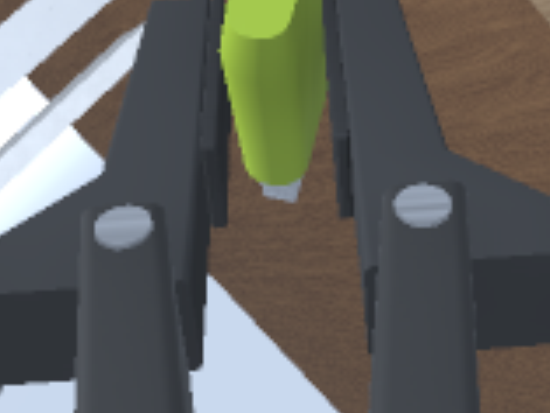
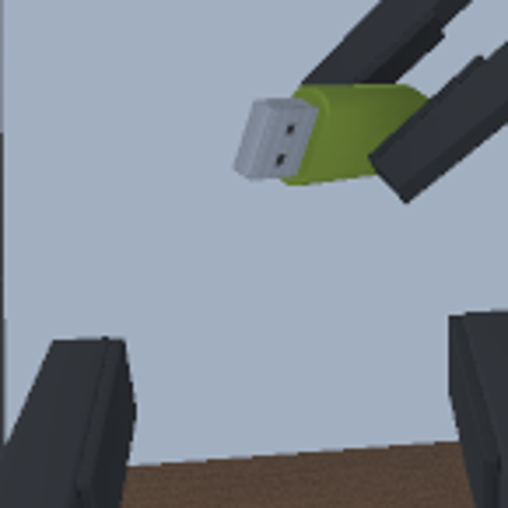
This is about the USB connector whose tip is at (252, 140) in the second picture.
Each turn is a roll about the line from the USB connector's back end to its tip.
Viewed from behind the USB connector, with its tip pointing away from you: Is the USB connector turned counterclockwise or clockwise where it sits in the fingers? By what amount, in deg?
Clockwise, 17°

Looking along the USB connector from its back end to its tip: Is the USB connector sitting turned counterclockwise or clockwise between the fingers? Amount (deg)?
Clockwise, 17°

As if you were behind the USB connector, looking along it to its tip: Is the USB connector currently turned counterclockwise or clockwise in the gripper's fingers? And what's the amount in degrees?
Clockwise, 17°

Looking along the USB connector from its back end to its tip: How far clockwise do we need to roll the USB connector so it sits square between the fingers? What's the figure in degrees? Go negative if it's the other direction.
-17

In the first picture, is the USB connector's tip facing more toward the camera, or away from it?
Away
